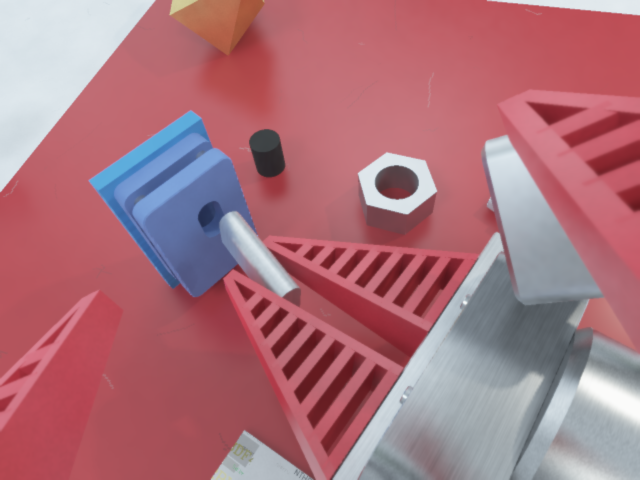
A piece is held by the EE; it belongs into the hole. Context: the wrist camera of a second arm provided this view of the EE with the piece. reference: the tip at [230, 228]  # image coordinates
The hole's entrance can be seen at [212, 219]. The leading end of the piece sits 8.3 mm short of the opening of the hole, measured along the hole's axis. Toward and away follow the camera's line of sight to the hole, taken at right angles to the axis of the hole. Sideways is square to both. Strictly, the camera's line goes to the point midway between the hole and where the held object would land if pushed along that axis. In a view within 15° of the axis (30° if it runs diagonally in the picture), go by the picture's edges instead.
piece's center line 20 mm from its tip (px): [259, 265]
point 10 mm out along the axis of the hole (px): [229, 234]
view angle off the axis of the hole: 53.8°
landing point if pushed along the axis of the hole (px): [217, 216]
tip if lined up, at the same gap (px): [226, 231]

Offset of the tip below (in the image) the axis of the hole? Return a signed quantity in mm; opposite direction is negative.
-2.1

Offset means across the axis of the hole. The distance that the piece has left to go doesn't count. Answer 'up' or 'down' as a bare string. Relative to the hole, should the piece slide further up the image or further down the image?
down

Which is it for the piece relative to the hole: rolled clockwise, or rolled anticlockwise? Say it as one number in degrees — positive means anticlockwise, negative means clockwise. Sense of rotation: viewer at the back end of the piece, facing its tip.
-9.4

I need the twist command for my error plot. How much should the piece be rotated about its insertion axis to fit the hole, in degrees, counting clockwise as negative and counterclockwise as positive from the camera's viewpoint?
9.4°

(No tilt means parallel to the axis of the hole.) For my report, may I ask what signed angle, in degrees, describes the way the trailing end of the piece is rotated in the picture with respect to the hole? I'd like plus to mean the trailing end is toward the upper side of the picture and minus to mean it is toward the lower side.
-8.9°

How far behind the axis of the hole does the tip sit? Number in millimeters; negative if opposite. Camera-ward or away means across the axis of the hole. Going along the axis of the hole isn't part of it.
0.6

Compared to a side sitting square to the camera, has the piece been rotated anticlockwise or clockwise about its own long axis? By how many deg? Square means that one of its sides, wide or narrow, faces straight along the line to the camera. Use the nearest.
clockwise, 18.2°
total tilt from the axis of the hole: 9.0°
